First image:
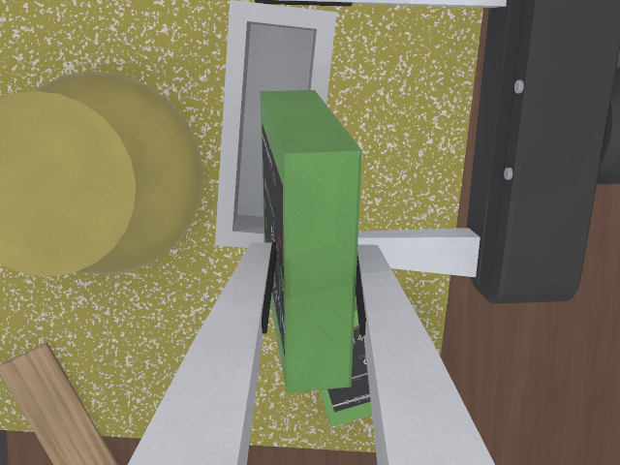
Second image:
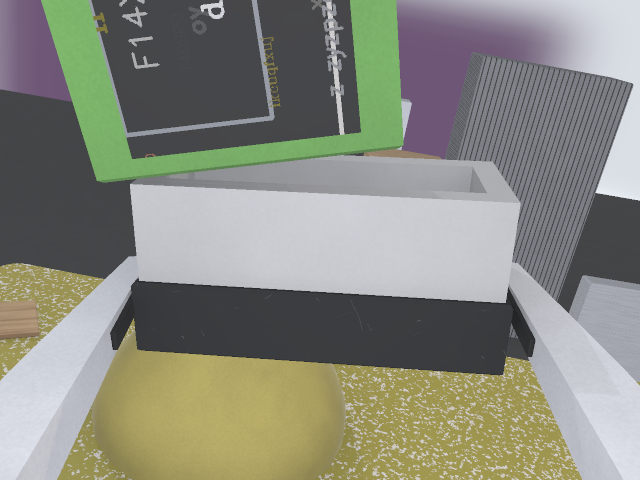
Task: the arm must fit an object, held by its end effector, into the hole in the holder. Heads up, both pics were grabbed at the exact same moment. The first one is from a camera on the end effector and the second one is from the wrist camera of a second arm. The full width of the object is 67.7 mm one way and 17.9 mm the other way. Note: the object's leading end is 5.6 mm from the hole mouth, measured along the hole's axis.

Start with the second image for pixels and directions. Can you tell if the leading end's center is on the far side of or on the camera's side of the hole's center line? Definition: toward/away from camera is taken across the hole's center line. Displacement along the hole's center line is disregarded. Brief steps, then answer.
Leading end at [252, 153], hole at [327, 171]
Gap along the axis ≈ 5.6 mm
Pushed straight in, it lands at [253, 176]
Its miss has a component of 5.2 px towards the camera
Scale that way ≈ 1.13 px/mm
Offset = 5.2 / 1.13 = 4.6 mm
So: Camera's side
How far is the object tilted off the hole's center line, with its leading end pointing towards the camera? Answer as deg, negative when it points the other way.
-7
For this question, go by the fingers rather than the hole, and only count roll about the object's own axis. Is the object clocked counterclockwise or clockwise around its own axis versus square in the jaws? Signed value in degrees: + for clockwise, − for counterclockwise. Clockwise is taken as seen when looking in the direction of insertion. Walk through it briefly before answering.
Across its leading end, its midline runs from [113, 169] to [393, 136]
Square in the fingers, that would run from [113, 168] to [394, 137]
So it's rolled about 0°
So: 0
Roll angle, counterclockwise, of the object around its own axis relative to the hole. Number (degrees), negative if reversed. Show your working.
Across its leading end, its midline runs from [113, 169] to [393, 136]
Matched to the hole, that would run from [118, 163] to [395, 142]
So it's rolled about 6° counterclockwise
So: 6
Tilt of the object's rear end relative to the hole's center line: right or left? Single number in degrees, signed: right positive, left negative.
-8
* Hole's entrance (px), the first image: [272, 134]
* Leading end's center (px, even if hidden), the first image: [287, 187]
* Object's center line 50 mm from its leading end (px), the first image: [310, 251]
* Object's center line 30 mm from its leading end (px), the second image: [229, 18]
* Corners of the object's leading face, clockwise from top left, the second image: [122, 157], [389, 125], [398, 148], [103, 182]
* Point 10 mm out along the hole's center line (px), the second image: [328, 131]
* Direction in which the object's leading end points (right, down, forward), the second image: [0.11, 0.87, 0.47]
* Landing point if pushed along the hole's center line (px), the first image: [287, 183]
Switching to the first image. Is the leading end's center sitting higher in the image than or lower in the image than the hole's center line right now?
Lower
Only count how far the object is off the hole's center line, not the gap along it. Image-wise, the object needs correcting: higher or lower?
Higher
